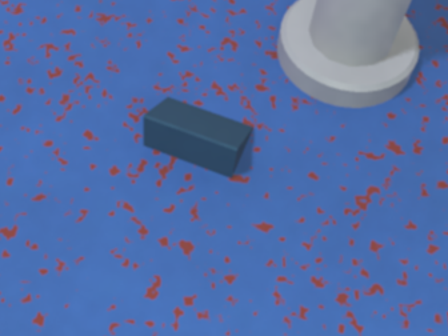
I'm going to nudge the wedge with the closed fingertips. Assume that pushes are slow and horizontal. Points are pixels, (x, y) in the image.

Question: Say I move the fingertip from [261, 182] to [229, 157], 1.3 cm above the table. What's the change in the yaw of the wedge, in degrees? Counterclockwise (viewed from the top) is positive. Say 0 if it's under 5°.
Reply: 0
